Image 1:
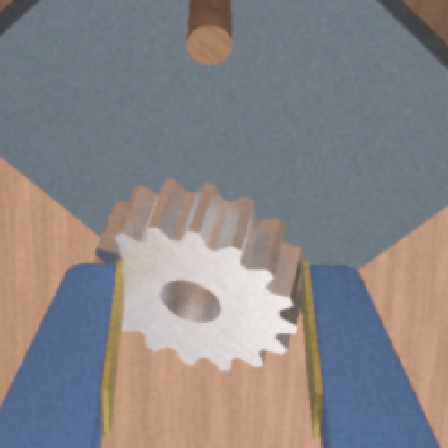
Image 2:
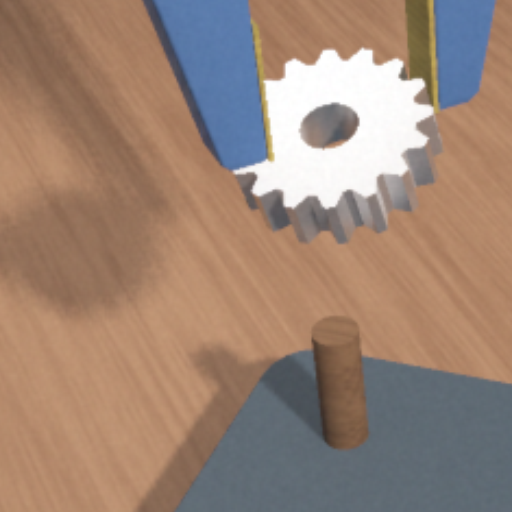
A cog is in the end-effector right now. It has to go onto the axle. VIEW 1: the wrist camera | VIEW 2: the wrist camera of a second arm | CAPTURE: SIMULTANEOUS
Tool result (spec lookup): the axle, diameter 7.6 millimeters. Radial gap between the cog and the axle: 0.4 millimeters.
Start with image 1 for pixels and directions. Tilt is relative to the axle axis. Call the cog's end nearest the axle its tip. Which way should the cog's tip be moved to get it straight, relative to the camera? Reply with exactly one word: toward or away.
away
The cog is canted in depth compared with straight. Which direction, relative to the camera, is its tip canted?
Toward the camera
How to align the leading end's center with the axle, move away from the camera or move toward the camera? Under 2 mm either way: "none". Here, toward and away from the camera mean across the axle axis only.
Toward
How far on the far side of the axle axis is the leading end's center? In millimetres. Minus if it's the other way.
+10.0
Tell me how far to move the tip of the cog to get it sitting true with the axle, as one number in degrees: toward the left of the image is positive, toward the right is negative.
14°
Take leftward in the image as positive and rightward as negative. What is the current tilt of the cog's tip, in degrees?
-14°
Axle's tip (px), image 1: (209,45)
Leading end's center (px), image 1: (205,252)
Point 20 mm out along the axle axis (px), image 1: (208,117)
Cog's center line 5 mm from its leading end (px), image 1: (196,283)
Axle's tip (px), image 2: (335,330)
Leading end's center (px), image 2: (342,163)
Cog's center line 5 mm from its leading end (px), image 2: (333,139)
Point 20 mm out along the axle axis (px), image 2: (324,226)
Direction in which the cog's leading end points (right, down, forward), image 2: [0.14, 0.56, 0.82]
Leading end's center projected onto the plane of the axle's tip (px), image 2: (361,366)
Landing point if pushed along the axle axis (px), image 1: (208,95)
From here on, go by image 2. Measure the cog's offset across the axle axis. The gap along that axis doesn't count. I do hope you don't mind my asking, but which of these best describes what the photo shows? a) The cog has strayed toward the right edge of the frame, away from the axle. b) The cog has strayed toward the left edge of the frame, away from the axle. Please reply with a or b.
a
